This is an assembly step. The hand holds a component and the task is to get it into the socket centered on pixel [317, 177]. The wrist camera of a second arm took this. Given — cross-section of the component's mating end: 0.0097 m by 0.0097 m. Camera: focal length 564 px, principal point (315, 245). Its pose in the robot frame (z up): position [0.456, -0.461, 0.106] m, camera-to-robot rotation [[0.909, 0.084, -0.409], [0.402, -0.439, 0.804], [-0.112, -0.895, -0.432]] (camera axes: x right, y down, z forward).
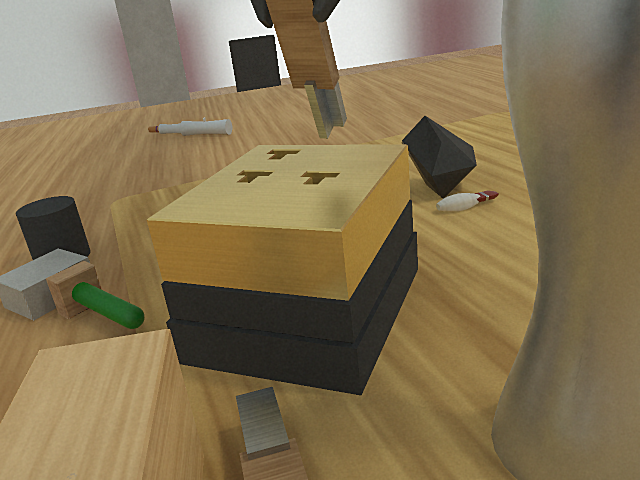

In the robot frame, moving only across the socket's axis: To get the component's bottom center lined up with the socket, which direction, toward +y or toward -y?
-y
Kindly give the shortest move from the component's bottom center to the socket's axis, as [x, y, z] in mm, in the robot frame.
[1.1, -14.7, 0.0]
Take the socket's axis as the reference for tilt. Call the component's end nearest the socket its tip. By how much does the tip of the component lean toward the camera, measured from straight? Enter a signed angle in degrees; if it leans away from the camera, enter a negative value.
-25°
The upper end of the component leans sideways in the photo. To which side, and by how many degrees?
Left, 8°
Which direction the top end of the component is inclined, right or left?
It is inclined to the left.
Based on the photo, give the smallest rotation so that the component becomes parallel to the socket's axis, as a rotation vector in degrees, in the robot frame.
[-26, -3, 0]
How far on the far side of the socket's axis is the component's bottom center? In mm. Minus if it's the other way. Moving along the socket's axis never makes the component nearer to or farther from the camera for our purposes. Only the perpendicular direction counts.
13.8
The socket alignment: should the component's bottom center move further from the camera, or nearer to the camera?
Nearer
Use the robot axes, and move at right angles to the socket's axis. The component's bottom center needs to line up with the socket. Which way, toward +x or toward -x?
+x
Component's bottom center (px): (328, 128)
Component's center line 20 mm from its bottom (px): (314, 76)
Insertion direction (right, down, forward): [0.11, 0.89, 0.43]
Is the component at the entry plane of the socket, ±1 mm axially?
No
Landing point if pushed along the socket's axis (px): (332, 162)
